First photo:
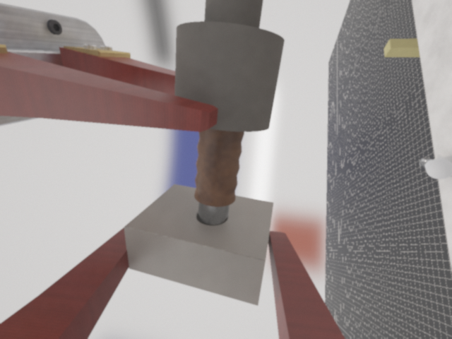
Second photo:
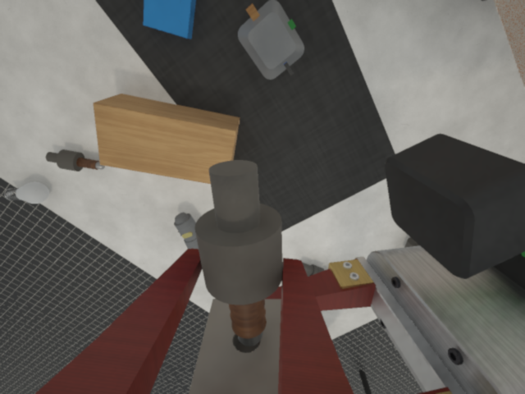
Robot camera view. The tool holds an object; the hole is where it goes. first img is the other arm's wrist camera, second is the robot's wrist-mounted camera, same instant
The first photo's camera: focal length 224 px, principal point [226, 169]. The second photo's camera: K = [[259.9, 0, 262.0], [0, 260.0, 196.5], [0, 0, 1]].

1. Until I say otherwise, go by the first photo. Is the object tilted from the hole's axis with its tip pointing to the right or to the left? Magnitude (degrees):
left, 2°
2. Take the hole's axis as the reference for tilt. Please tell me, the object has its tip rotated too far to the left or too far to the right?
Too far to the left.
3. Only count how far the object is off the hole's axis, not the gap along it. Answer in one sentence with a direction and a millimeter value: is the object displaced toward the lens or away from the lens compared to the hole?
It is displaced 1.5 mm toward the lens.
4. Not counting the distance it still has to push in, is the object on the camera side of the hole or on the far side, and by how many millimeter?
On the camera side, 1.5 mm.
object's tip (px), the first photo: [212, 217]
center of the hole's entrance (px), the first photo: [212, 215]
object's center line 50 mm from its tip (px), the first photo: [230, 39]
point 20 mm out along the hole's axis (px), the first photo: [215, 157]
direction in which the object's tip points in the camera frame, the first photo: [-0.11, 0.93, 0.35]
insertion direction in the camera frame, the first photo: [-0.07, 0.93, 0.36]
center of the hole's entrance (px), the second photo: [246, 339]
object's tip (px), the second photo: [250, 336]
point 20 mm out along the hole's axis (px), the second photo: [243, 301]
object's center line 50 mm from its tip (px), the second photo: [238, 222]
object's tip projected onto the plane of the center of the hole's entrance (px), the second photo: [250, 337]
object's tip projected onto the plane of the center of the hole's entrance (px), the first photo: [212, 218]
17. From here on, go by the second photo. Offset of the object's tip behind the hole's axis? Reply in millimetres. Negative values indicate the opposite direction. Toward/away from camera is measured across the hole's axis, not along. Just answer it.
0.5
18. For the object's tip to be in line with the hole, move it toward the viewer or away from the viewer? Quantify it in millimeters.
toward, 0.5 mm
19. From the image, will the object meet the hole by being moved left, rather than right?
Yes
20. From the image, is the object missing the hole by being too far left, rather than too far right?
No
